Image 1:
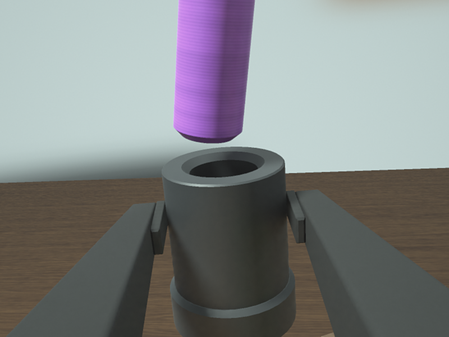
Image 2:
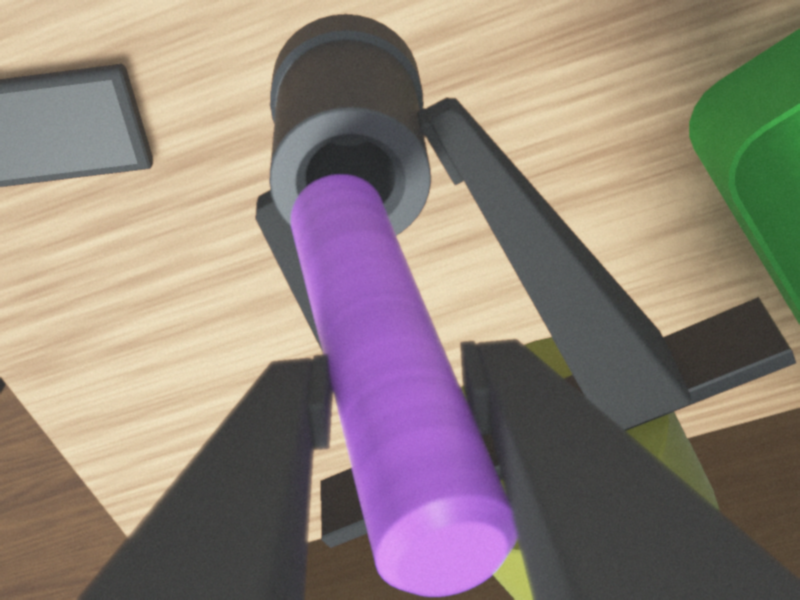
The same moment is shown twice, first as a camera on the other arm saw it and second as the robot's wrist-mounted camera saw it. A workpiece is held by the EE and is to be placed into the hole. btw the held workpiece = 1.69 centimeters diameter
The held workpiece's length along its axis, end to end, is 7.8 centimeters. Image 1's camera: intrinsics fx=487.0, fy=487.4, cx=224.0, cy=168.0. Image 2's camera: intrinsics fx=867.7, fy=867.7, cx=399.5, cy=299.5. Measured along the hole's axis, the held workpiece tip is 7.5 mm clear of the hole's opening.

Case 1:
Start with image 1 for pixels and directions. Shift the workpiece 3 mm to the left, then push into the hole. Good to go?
No. That move goes the wrong way. Tilt the workpiece's rear end 9 degrees to the left and 3 degrees away from the viewer, pivoting on its leading end. Move the workpiece 3 mm to the right. Then push it straight in.
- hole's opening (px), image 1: (222, 163)
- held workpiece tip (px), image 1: (207, 135)
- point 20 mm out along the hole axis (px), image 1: (216, 83)
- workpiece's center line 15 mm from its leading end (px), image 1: (211, 73)
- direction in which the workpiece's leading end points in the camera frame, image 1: [-0.08, 0.93, 0.36]
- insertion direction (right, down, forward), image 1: [0.07, 0.95, 0.31]
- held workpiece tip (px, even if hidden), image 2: (335, 210)
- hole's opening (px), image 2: (350, 183)
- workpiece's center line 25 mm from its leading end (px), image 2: (361, 289)
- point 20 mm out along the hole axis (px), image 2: (353, 243)
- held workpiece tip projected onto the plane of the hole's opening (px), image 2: (335, 189)
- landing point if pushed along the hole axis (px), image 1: (210, 164)
